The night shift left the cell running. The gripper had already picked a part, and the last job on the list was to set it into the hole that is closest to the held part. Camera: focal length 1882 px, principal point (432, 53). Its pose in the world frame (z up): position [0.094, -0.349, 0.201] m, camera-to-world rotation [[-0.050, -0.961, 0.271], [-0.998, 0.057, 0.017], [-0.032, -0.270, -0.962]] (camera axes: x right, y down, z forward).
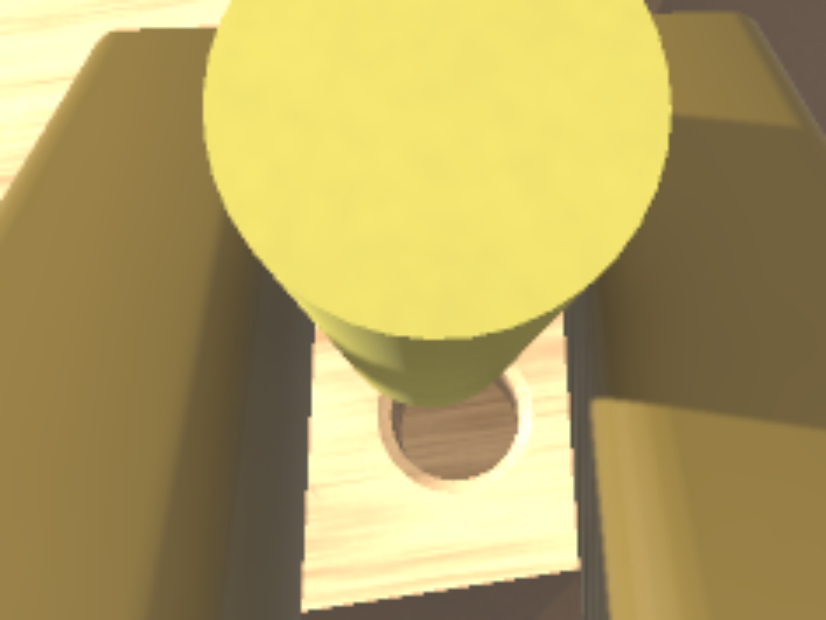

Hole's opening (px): (454, 413)
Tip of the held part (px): (429, 313)
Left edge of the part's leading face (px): (337, 313)
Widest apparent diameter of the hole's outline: 132 px
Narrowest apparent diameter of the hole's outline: 129 px
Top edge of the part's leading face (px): (429, 220)
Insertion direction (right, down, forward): [0.03, 0.27, 0.96]
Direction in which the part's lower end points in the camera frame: [0.00, 0.21, 0.98]
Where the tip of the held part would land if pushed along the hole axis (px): (454, 412)
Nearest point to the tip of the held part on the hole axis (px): (431, 314)
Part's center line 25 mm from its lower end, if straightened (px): (411, 238)
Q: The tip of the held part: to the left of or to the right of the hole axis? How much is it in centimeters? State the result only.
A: 0.01 cm left
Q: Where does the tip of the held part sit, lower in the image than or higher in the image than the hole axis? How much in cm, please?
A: 0.01 cm higher
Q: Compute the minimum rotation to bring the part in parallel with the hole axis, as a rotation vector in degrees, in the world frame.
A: [-2, 4, 0]
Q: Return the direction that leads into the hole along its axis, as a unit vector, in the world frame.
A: [0.00, 0.00, -1.00]
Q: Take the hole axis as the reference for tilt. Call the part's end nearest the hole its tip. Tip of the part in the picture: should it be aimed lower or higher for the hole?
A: lower
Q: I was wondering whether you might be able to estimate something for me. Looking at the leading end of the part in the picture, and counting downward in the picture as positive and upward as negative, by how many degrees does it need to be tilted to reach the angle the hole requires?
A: +3.7°
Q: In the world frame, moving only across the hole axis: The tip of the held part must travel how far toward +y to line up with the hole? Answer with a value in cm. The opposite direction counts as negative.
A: -0.01
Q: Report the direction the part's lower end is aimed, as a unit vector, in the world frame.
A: [0.07, 0.03, -1.00]
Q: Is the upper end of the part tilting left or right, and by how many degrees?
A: Right, 2.1 degrees
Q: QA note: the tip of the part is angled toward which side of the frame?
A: Left
